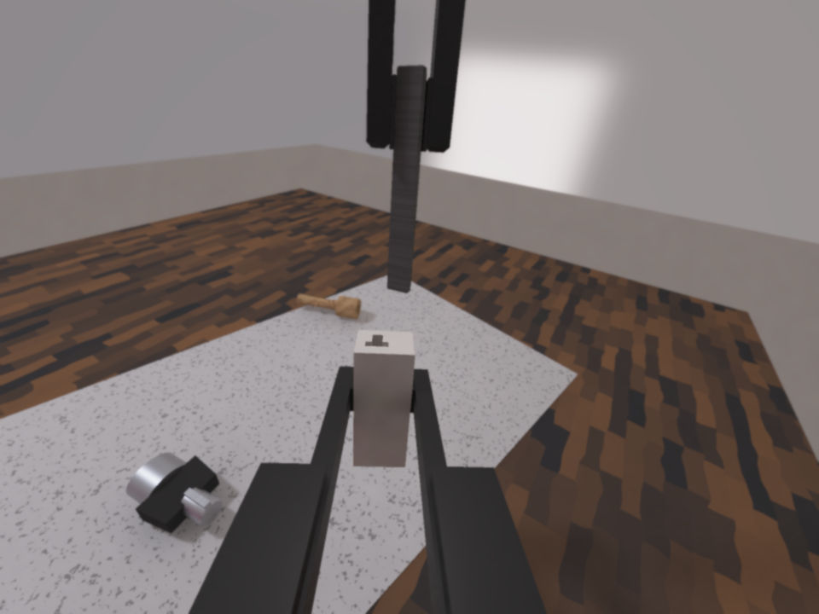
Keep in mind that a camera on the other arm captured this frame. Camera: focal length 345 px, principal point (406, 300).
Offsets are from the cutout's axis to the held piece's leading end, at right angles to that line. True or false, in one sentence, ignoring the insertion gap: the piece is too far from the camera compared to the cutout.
False, it is not too far from the camera.
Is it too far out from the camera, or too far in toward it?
Too far in toward the camera, 4.5 mm.
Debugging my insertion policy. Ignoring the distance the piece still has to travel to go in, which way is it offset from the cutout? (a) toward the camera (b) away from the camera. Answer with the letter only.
a
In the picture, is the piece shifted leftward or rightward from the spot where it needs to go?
It's shifted rightward.
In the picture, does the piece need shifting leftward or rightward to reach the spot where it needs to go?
It needs shifting leftward.
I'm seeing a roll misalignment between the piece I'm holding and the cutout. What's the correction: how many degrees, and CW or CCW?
29° CCW
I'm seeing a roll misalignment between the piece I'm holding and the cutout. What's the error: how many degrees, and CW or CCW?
29° CW
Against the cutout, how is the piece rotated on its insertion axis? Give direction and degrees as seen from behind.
Clockwise 29°
